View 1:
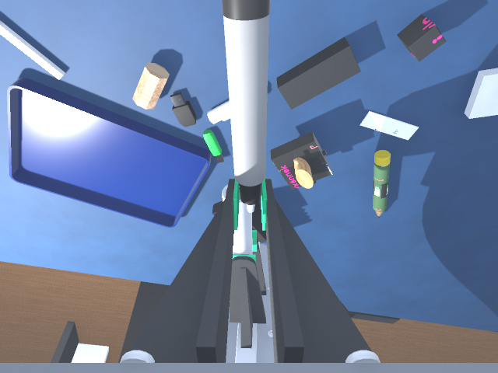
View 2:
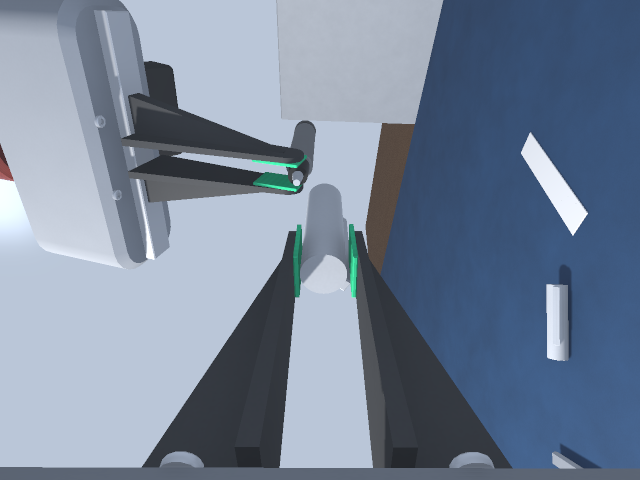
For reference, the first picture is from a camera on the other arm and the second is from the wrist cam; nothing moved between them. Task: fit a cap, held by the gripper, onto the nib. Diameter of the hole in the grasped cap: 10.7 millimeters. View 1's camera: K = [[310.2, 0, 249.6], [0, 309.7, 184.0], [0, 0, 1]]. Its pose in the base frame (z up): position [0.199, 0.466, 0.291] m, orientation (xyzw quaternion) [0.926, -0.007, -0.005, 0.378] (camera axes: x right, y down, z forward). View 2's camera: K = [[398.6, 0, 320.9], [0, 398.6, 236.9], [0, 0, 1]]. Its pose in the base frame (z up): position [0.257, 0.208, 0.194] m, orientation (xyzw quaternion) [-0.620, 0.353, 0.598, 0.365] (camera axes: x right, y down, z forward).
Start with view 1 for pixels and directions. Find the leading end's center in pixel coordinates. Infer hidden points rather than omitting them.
(236, 191)
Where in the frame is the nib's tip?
(250, 210)
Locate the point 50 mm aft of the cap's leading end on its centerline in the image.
(240, 252)
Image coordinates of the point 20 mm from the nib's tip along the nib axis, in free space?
(251, 237)
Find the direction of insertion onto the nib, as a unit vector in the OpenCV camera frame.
[-0.02, -0.72, -0.69]
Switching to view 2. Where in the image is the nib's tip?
(296, 182)
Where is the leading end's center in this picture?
(324, 199)
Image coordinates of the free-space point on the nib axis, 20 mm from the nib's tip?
(293, 202)
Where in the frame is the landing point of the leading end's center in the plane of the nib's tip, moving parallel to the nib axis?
(324, 198)
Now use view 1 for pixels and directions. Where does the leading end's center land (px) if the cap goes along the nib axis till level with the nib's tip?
(236, 191)
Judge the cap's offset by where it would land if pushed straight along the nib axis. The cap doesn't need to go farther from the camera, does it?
No, it doesn't.
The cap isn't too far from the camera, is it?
Yes, it is.
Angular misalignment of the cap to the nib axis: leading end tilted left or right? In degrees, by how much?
0 degrees
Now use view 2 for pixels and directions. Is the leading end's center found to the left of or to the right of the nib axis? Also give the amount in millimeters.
right, 12.1 mm
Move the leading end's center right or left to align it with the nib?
left
